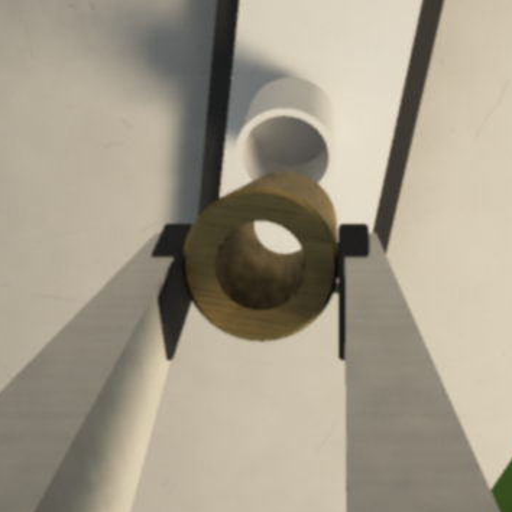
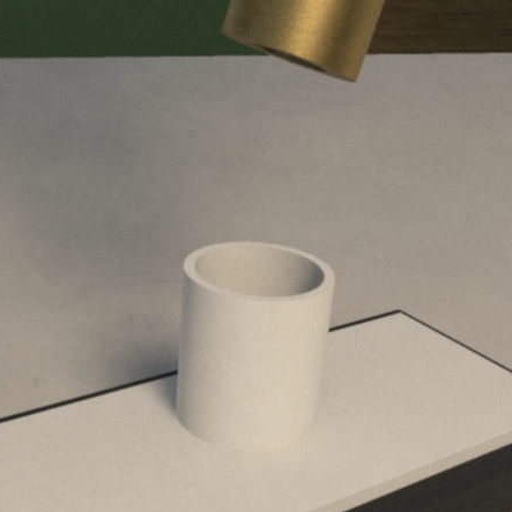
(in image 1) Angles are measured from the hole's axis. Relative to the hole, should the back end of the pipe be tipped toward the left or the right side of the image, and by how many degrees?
Toward the right side, 3 degrees
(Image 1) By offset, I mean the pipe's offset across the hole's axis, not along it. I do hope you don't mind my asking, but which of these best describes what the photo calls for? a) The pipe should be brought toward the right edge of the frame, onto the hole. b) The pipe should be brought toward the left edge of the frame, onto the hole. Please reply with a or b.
b
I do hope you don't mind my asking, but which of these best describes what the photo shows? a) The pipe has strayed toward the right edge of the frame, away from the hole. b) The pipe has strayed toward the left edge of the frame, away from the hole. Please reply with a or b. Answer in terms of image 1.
a
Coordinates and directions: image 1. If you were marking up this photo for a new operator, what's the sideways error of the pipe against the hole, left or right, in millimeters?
Right, 2.9 mm
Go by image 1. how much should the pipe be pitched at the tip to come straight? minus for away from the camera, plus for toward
+20°
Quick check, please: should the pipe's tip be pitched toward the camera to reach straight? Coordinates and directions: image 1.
Yes
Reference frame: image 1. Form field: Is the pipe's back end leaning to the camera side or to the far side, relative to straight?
The back end leans 20° to the camera side.
